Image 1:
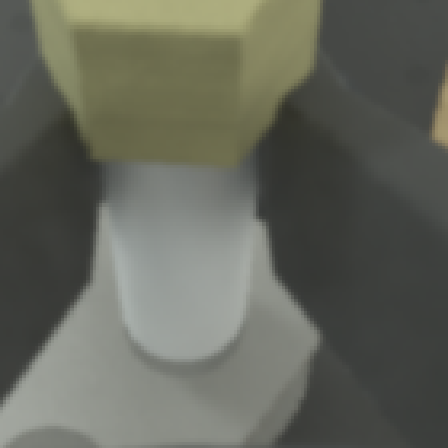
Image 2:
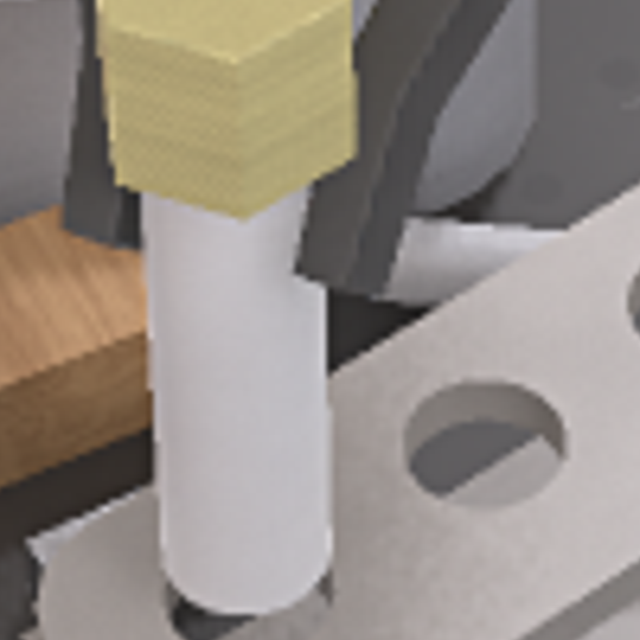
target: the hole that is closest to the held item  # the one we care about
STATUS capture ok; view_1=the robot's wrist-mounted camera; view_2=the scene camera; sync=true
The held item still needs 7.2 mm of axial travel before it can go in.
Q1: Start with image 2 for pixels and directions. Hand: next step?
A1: It's lined up and straight, so slide it straight in.
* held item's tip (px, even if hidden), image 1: (184, 307)
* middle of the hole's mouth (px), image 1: (184, 322)
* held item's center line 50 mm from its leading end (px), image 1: (179, 164)
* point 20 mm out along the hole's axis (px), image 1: (183, 277)
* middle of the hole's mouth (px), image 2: (249, 592)
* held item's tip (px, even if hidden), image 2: (247, 554)
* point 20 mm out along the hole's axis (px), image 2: (243, 483)
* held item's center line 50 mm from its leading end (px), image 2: (234, 266)
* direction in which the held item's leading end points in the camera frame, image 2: [-0.04, 0.73, 0.68]
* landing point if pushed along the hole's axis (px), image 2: (249, 592)
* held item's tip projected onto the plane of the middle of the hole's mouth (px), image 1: (184, 322)

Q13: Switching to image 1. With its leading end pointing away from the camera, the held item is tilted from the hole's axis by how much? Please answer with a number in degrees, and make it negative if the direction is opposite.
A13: 0
